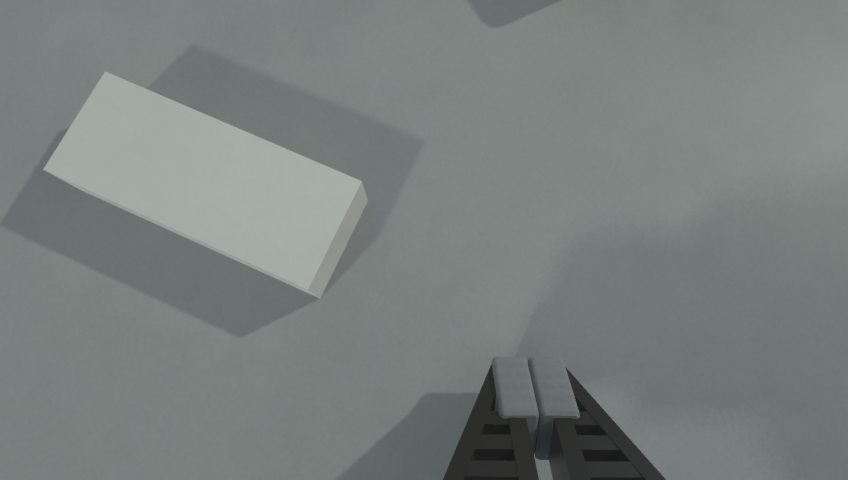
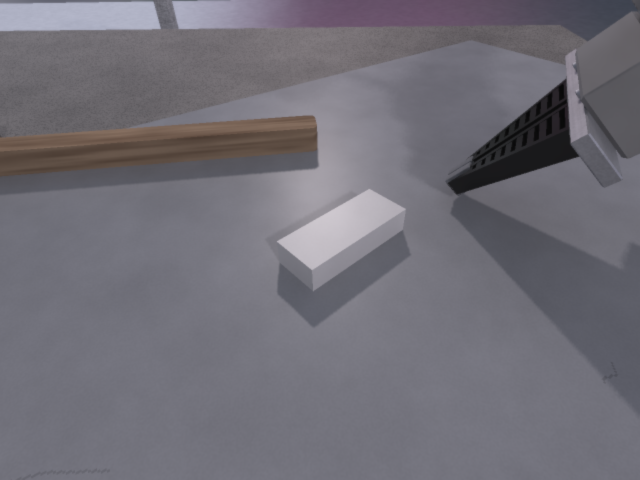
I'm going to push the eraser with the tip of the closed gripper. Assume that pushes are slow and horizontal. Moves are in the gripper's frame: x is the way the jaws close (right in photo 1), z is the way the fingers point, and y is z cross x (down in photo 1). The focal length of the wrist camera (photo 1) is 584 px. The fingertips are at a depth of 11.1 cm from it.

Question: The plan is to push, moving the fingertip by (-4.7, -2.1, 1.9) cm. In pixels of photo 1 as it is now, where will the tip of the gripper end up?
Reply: (284, 231)

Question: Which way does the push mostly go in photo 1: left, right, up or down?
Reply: left

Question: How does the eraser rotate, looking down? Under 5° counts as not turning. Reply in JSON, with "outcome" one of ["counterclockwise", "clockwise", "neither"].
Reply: {"outcome": "neither"}
